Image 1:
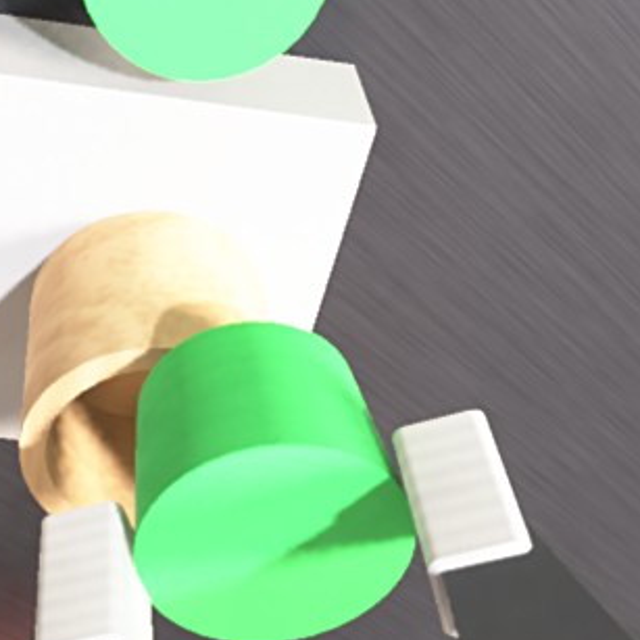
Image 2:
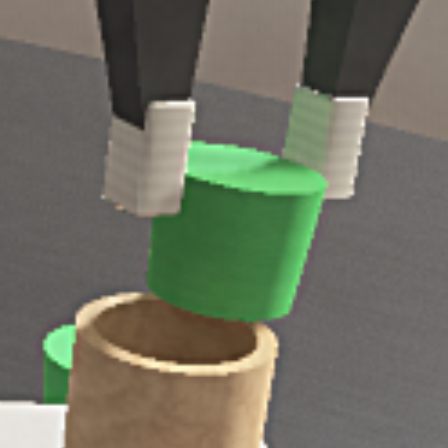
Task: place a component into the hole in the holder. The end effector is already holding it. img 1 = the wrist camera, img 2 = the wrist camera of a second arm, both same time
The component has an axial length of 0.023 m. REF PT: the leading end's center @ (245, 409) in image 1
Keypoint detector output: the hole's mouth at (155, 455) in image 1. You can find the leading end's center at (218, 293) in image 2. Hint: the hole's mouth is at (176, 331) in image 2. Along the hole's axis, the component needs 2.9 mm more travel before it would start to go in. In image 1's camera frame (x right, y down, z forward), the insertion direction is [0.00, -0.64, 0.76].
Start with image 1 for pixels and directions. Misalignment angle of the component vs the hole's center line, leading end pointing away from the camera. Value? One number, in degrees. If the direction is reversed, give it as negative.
1
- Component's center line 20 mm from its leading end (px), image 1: (270, 531)
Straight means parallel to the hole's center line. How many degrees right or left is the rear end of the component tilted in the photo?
2° right.
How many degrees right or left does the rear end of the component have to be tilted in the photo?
2° left.
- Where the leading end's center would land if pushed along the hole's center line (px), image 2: (216, 308)
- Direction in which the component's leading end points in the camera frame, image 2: [-0.21, 0.89, 0.41]
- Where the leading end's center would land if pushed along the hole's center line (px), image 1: (243, 393)
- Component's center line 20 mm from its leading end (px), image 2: (239, 183)
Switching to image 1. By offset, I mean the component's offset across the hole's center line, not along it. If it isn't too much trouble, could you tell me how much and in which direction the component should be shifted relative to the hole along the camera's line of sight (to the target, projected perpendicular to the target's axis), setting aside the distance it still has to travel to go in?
8.8 mm away from the camera
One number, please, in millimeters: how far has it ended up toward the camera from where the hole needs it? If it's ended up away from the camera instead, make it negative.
+8.8 mm
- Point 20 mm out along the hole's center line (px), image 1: (161, 577)
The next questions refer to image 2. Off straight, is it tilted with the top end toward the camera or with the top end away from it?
Top away
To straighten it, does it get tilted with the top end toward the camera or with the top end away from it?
Top toward
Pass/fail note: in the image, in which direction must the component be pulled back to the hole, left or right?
Left
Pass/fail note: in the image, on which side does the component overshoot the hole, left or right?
Right
